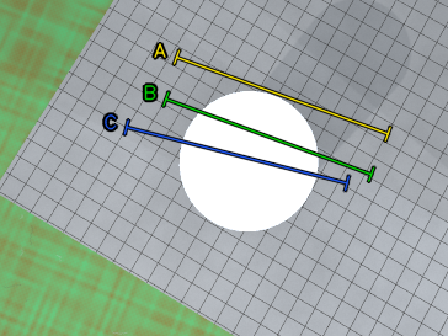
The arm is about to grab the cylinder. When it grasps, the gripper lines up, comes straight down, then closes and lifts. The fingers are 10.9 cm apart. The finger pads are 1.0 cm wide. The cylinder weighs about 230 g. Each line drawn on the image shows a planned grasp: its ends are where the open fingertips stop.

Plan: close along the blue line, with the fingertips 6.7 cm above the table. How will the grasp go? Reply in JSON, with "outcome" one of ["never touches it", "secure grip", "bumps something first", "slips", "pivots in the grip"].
{"outcome": "secure grip"}
